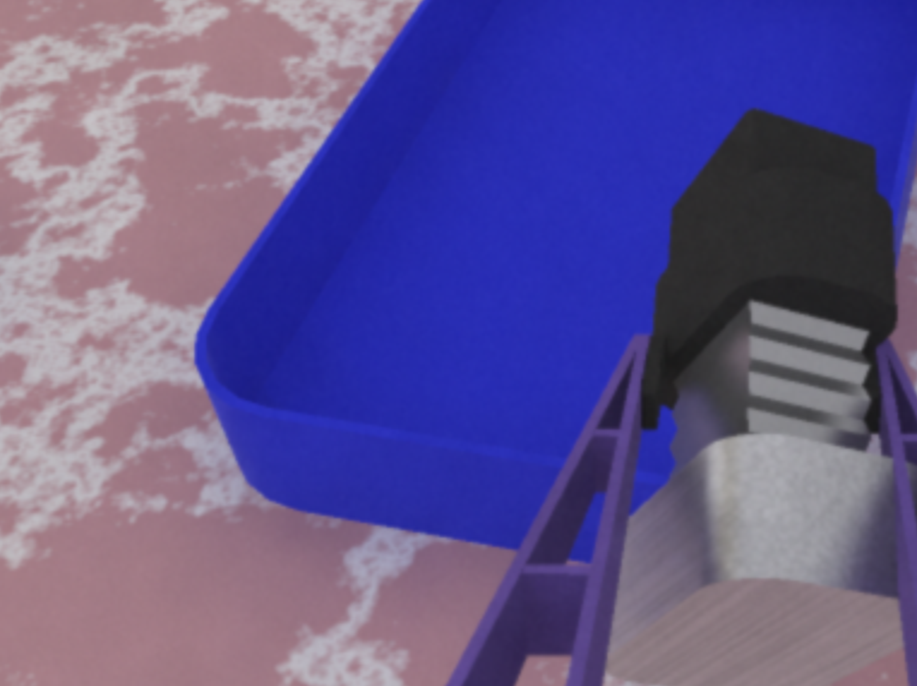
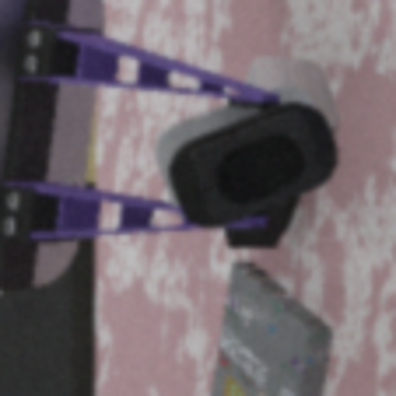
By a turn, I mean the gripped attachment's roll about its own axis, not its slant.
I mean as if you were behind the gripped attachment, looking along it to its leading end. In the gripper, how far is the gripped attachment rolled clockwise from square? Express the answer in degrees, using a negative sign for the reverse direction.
26
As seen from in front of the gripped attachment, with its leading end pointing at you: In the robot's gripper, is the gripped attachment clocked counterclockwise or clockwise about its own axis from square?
counterclockwise
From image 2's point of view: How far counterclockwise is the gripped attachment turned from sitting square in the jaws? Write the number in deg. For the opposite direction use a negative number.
26
